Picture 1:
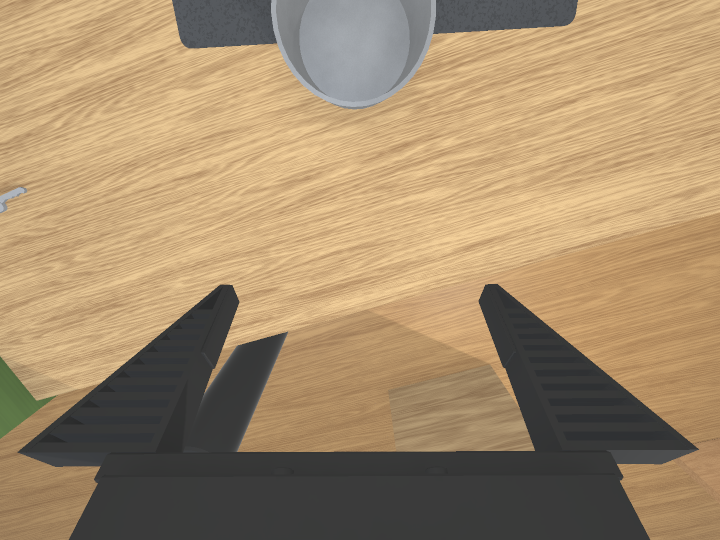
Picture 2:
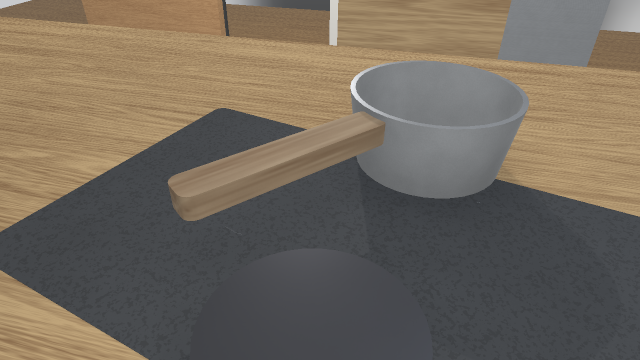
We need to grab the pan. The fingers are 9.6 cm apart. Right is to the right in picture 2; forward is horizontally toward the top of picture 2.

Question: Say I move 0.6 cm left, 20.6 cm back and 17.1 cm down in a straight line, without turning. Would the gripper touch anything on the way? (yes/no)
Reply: yes
